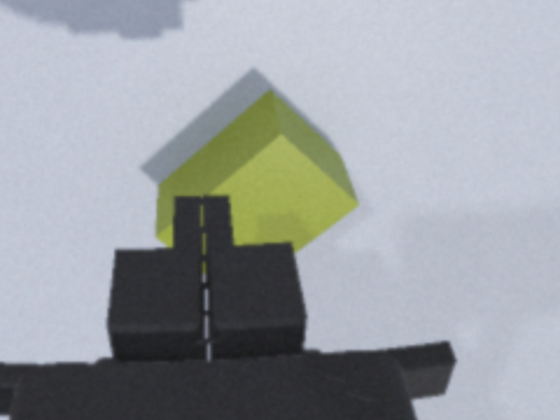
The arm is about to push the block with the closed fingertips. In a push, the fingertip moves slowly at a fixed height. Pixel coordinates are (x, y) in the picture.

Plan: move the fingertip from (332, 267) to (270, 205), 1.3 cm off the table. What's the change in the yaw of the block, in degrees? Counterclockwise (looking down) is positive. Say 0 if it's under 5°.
0
